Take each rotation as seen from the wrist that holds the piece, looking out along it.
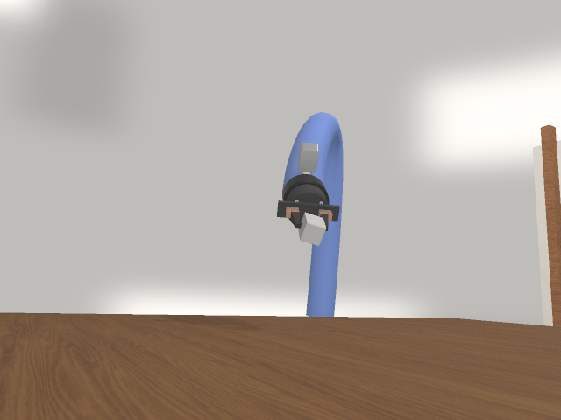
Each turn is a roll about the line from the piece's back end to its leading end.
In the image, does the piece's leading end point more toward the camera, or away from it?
Toward
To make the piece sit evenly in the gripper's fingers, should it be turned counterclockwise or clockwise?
Clockwise
